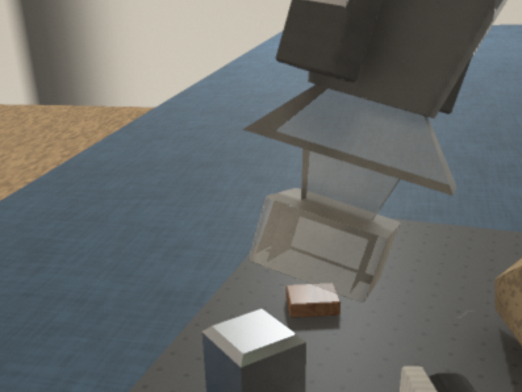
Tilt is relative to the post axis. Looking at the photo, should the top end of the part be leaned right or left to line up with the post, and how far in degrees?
Left, 17°
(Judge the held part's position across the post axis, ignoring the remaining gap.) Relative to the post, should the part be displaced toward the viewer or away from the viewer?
Away from the viewer
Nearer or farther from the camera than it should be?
nearer
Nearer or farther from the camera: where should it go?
farther
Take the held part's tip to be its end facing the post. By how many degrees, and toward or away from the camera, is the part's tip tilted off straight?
10 degrees, toward the camera.
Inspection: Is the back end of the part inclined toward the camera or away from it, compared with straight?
The back end is inclined 10° away from the camera.
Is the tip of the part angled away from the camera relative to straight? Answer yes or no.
no
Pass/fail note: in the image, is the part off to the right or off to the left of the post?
Off to the right
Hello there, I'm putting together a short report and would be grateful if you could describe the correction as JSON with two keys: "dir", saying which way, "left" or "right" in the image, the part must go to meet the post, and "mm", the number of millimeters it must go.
{"dir": "left", "mm": 15.6}
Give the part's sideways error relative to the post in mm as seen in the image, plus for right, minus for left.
+15.6 mm
